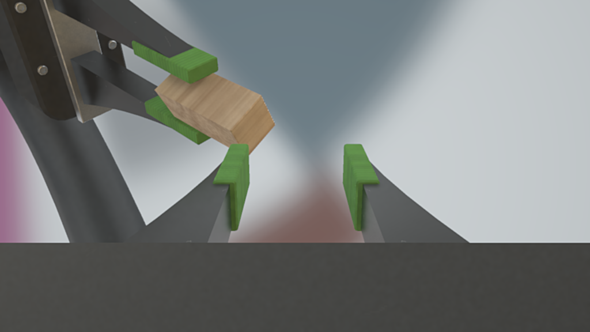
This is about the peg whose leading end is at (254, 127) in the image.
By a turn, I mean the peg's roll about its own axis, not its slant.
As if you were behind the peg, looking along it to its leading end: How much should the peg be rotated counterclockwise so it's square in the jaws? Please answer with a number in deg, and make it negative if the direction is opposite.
23

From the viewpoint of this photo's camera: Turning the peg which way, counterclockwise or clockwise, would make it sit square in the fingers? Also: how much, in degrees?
clockwise, 23 degrees
